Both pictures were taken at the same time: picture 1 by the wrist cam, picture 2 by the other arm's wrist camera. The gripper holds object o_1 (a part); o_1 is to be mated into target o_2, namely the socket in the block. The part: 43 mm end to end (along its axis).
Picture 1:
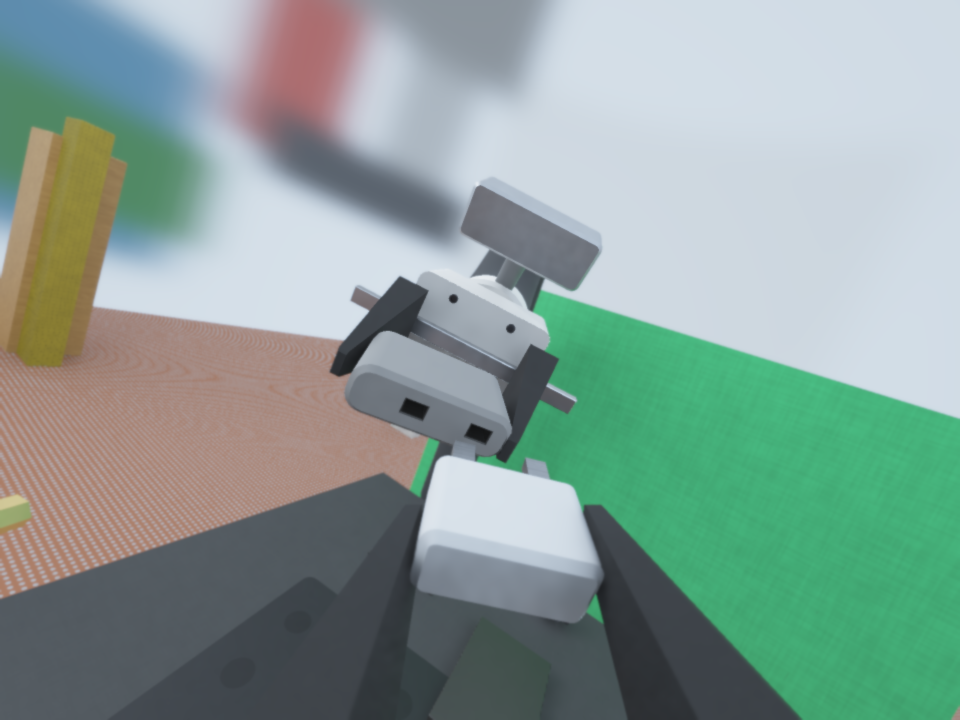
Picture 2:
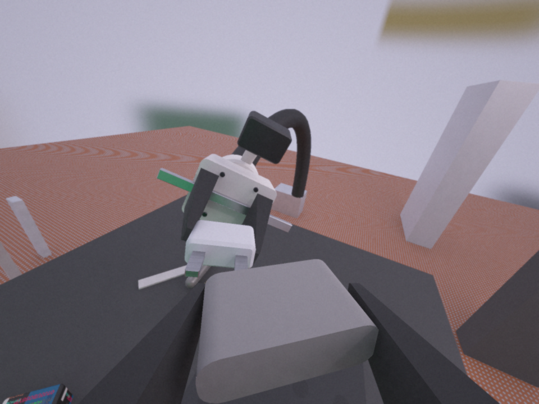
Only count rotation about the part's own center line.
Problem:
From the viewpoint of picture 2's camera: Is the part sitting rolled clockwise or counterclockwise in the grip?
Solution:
counterclockwise
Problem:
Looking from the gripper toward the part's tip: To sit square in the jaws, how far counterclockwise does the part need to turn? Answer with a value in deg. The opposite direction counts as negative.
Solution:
16
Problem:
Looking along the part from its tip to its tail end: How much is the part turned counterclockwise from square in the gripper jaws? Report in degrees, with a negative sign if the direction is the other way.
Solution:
16
